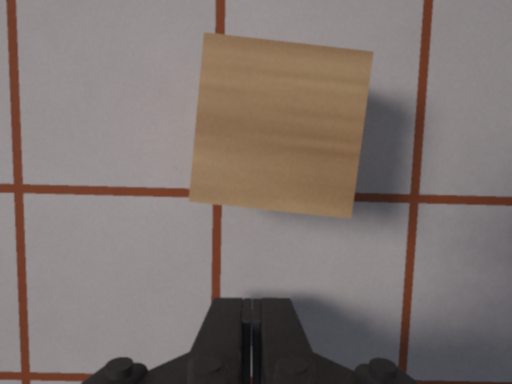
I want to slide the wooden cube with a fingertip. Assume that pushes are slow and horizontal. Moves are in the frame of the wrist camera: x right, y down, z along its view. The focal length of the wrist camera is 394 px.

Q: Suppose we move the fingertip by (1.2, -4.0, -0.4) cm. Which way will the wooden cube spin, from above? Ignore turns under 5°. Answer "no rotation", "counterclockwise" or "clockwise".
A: counterclockwise

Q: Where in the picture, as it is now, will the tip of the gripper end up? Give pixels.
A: (298, 182)

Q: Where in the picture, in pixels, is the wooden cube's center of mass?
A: (274, 131)

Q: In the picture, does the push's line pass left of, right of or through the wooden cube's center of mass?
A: Right of it
